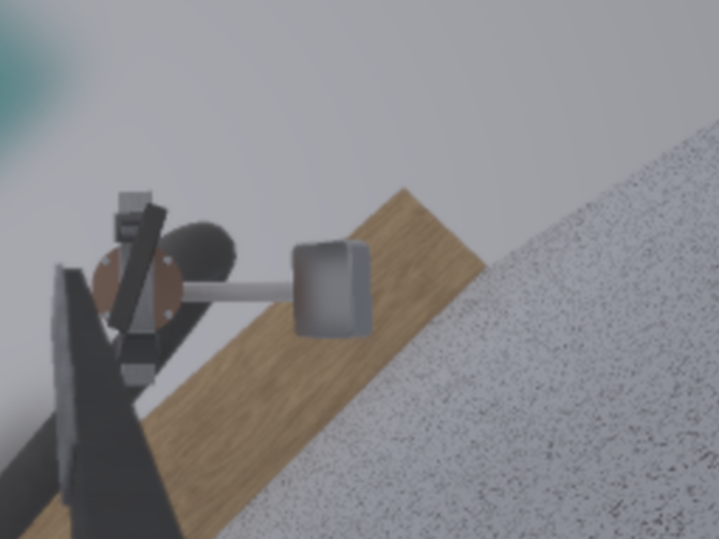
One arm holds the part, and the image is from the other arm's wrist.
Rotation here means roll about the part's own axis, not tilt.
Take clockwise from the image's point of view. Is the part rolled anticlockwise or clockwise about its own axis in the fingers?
Clockwise

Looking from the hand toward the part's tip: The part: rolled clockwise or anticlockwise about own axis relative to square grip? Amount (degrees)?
Anticlockwise, 19 degrees

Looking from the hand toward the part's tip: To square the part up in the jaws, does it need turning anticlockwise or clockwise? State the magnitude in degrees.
Clockwise, 19 degrees
